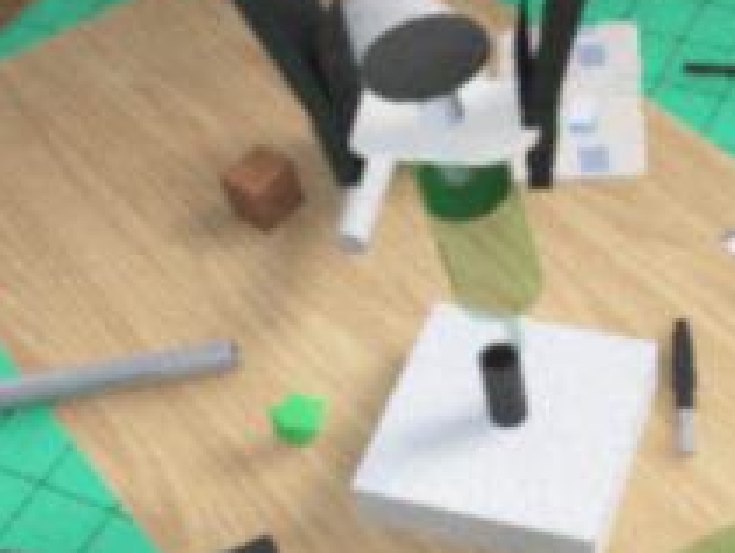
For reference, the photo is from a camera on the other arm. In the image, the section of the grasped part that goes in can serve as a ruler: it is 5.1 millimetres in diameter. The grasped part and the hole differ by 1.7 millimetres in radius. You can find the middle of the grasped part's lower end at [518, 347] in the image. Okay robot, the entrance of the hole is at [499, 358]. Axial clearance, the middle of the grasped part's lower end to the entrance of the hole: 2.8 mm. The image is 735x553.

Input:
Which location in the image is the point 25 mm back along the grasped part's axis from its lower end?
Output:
[497, 280]
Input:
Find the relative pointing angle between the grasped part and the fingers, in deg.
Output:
7
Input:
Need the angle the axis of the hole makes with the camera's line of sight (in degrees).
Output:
40
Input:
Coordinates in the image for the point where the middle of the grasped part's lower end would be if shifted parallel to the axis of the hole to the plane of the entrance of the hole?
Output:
[519, 353]
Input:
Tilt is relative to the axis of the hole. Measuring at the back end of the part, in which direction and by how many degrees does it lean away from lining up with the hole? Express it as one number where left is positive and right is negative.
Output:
+7°
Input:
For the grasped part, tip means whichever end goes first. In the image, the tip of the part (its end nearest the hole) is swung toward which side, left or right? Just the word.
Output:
right
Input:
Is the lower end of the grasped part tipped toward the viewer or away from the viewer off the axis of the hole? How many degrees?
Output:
2 degrees toward
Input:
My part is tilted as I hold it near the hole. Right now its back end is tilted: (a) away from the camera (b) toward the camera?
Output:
a
